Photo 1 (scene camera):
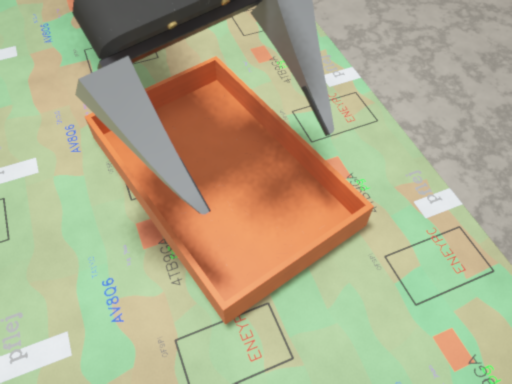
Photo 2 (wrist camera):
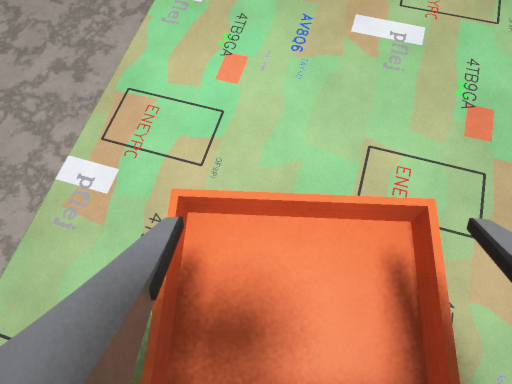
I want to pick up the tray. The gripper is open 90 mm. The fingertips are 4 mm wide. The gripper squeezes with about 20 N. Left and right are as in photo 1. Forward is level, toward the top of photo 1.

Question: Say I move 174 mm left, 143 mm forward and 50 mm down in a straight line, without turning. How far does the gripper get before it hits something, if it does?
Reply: All the way
